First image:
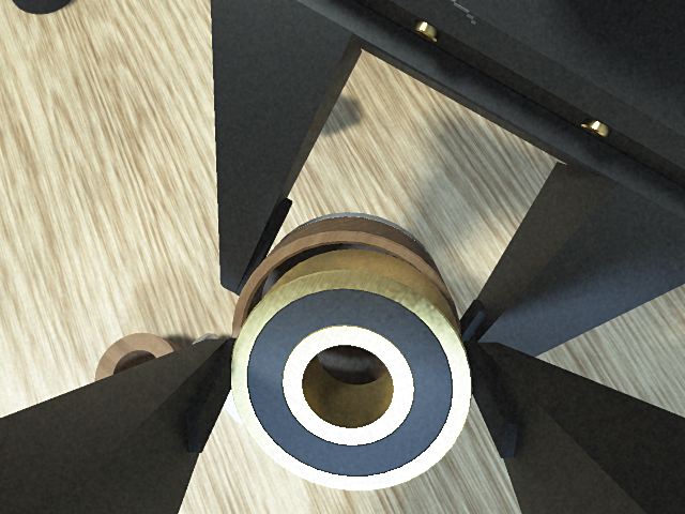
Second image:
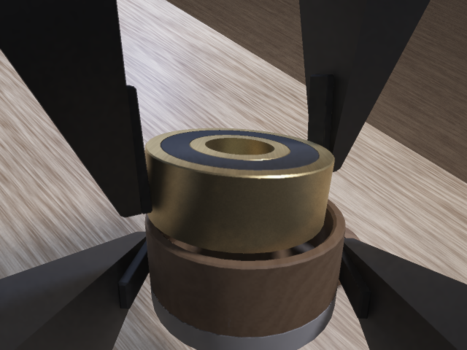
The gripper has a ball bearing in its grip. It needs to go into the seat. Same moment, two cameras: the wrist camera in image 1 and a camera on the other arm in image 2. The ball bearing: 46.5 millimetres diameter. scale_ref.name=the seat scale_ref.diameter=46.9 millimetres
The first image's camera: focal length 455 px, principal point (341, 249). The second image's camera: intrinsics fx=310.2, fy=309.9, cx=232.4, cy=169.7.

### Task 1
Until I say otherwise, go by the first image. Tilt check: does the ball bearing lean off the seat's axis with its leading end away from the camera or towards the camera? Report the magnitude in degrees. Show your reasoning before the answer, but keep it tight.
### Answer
If it were straight, the ball bearing would be seen about 27° from end-on
It's seen about 26° from end-on
Its tail end leans 27 - 26 = 1° towards the camera, so its leading end points away from the camera
Final answer: Away, 1°
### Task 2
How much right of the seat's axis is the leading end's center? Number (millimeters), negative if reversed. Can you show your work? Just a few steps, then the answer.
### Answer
Leading end at (354, 349), seat at (344, 343)
Gap along the axis ≈ 1.4 mm
Pushed straight in, it lands at (355, 346)
Its miss has a component of 10.6 px right
Scale that way ≈ 4.38 px/mm
Offset = 10.6 / 4.38 = 2.4 mm
Final answer: 2.4
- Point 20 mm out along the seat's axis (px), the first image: (338, 392)
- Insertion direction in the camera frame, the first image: [0.06, -0.25, 0.97]
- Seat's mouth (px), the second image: (244, 208)
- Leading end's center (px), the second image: (235, 204)
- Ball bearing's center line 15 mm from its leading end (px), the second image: (239, 150)
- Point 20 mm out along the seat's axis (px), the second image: (246, 136)
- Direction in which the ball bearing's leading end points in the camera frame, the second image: [-0.06, 0.95, 0.31]
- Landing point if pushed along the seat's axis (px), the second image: (235, 209)
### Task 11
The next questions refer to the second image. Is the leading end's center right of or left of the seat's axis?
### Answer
Left
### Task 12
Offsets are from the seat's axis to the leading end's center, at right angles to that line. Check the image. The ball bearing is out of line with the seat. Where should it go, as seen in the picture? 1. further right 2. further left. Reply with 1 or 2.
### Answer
1
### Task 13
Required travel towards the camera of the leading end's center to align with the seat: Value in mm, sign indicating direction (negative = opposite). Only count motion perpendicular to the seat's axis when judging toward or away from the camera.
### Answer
-0.5
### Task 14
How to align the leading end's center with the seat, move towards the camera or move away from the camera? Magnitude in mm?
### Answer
Away, 0.5 mm
